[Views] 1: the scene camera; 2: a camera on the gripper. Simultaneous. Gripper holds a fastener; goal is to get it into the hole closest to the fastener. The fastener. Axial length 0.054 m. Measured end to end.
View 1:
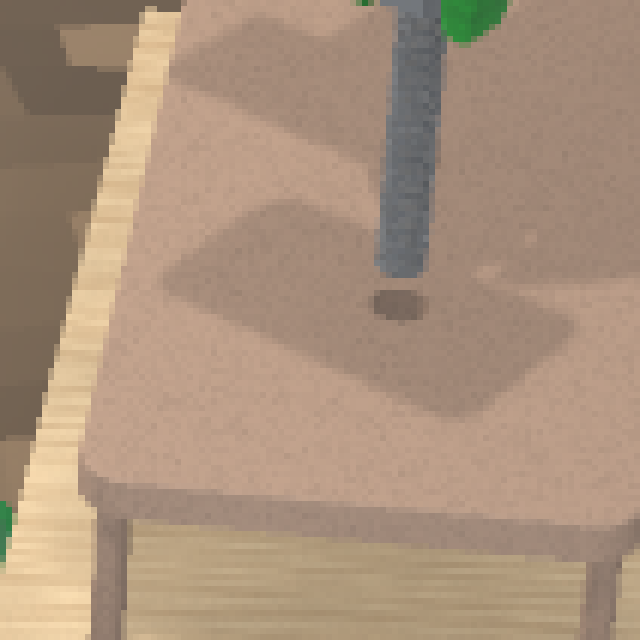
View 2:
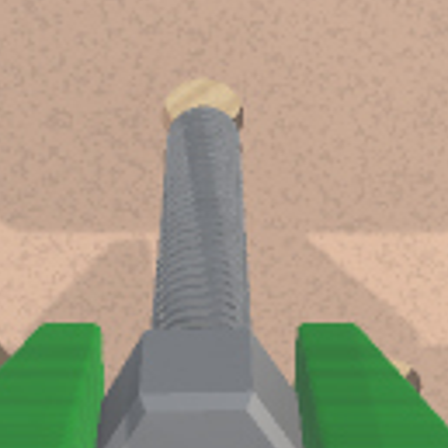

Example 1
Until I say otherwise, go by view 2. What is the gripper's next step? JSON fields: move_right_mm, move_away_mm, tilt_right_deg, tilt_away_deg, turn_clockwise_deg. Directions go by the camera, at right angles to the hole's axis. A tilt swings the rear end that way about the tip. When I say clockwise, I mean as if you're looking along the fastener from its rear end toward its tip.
{"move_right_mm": -0.1, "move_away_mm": 0.5, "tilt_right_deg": 0, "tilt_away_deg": 0, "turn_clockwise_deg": 0}

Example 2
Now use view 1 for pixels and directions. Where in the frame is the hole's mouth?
(399, 304)

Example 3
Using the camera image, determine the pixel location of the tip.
(400, 266)

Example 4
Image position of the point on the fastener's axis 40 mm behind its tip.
(420, 33)

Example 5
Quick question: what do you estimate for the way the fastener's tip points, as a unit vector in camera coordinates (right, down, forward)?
[-0.08, 0.92, 0.38]

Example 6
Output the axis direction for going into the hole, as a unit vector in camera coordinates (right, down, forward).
[-0.08, 0.92, 0.38]

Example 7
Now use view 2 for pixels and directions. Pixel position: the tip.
(203, 138)

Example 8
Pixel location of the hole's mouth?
(202, 117)

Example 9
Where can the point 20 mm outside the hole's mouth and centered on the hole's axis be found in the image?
(201, 198)

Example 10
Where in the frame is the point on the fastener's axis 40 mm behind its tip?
(200, 353)

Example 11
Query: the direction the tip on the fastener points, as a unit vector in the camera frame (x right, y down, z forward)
[0.00, -0.45, 0.89]

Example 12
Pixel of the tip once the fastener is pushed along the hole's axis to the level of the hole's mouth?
(203, 113)

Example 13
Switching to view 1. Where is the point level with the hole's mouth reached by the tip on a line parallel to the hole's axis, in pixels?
(397, 305)
